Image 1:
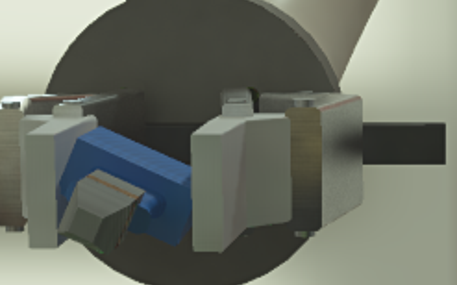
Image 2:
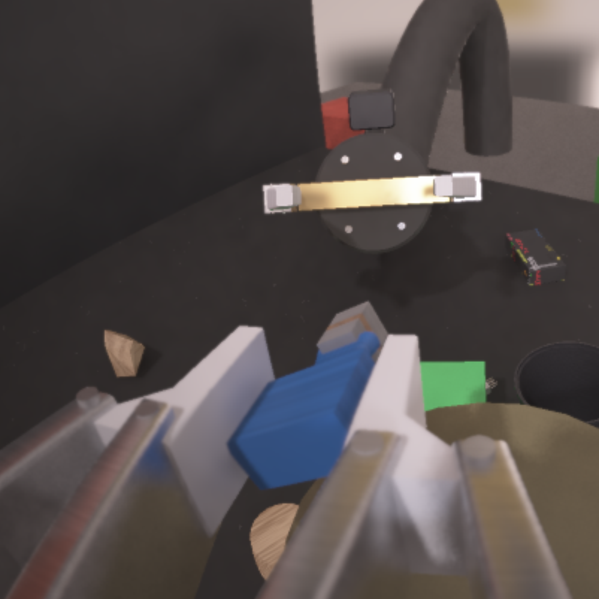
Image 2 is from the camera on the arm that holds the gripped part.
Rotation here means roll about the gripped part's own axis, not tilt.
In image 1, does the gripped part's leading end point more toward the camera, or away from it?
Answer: Toward

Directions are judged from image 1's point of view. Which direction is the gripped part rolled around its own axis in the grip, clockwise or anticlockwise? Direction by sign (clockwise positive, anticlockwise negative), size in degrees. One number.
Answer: 24
